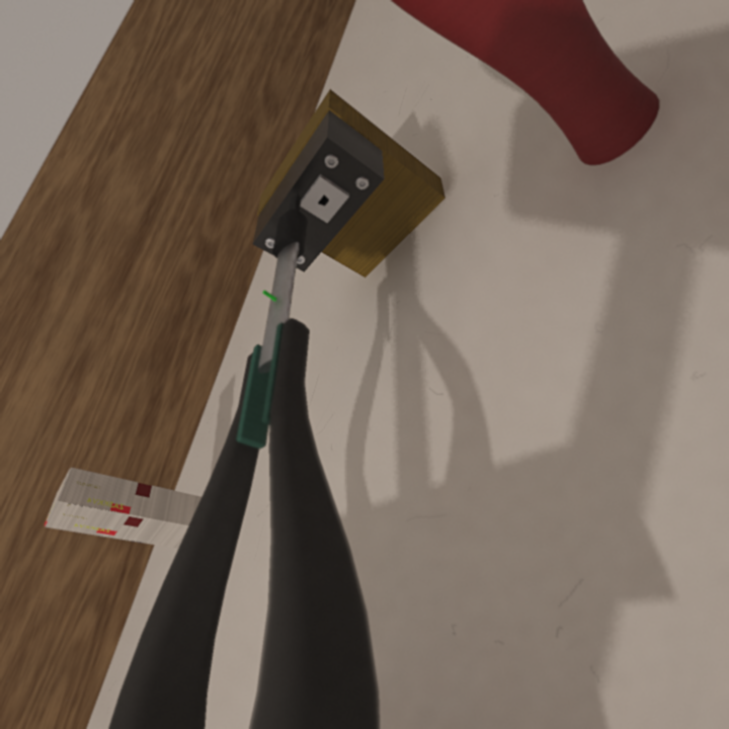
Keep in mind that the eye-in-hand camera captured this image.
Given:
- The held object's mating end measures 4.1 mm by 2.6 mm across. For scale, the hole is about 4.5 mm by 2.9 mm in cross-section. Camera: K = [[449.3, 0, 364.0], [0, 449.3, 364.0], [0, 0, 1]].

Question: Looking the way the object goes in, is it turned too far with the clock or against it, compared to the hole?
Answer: With it
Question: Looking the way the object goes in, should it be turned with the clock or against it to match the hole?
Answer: Against it
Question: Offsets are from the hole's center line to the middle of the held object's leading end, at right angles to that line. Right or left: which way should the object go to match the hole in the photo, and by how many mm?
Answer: Right, 9.8 mm
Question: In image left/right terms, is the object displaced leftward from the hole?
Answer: Yes
